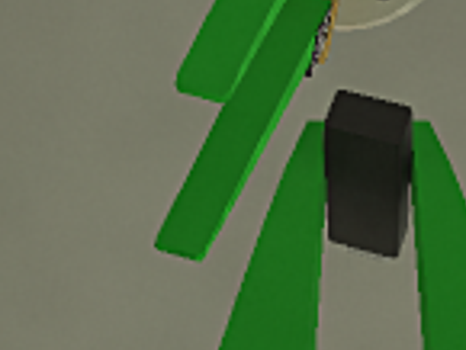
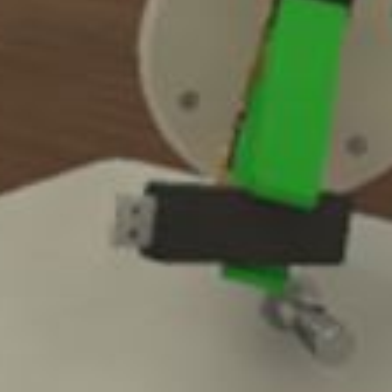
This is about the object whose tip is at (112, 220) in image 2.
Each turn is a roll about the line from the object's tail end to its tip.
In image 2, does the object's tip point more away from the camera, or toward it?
Toward

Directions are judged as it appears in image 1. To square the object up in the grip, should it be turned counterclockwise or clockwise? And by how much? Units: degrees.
Counterclockwise, 17°
